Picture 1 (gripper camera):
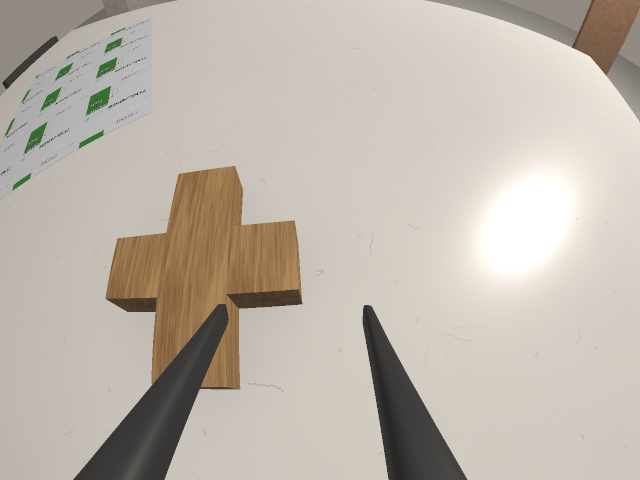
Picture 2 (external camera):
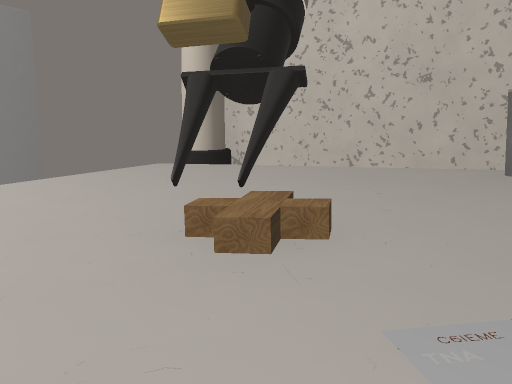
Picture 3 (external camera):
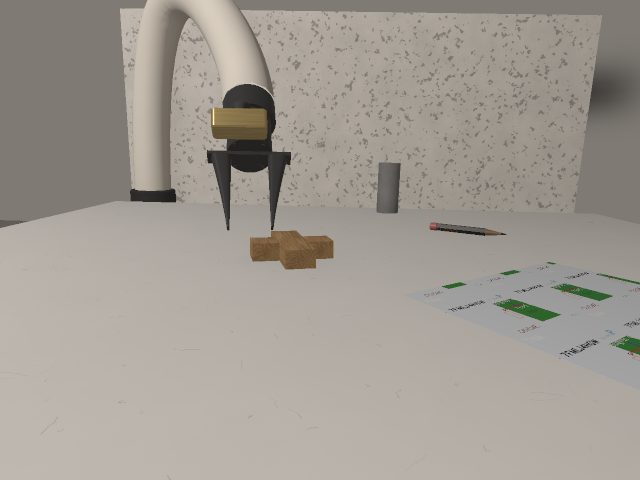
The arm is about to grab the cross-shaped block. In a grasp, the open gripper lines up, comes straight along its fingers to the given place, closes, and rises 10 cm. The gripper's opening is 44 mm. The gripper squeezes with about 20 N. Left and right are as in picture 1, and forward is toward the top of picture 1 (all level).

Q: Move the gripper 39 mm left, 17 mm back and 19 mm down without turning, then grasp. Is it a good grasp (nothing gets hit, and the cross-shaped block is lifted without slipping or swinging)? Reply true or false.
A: true

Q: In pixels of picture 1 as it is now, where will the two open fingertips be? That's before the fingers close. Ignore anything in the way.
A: [149, 359] and [252, 370]
